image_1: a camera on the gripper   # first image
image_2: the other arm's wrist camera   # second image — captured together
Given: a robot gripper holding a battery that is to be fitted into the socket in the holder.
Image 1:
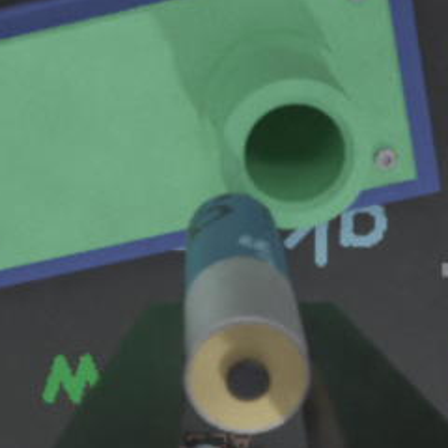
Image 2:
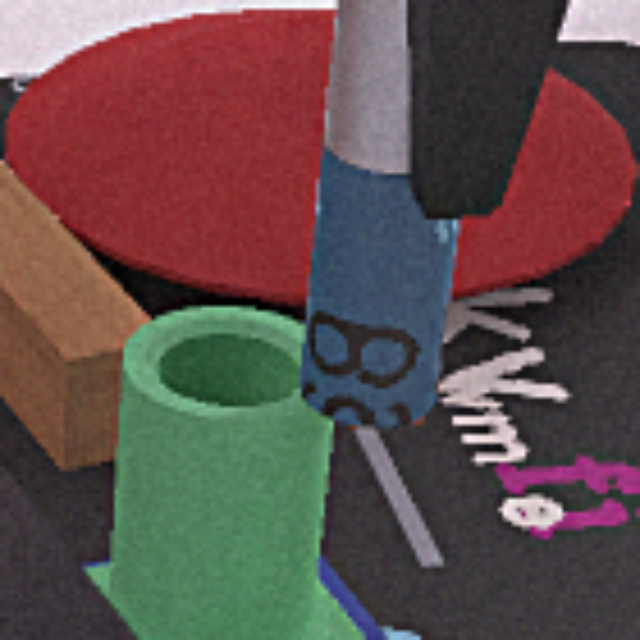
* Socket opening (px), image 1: (295, 155)
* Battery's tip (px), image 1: (232, 236)
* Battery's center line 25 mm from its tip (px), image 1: (238, 295)
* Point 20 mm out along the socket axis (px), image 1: (308, 192)
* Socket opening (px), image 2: (230, 361)
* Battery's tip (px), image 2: (367, 393)
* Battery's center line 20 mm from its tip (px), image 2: (386, 227)
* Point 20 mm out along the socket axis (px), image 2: (243, 199)
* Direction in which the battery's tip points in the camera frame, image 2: [0.02, 0.84, 0.55]
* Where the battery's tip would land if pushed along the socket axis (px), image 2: (366, 401)
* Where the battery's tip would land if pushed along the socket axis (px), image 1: (232, 234)
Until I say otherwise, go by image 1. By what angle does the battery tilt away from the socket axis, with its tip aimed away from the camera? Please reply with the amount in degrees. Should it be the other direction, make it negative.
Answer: 0
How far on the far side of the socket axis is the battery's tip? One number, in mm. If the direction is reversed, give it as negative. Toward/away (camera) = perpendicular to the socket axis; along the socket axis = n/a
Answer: 10.1
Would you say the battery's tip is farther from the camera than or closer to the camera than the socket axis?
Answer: Farther
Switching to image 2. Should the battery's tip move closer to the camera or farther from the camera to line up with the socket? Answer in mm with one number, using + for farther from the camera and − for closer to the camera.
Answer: 5.6
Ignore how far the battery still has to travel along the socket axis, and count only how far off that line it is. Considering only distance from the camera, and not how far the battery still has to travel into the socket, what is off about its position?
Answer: It is too close to the camera
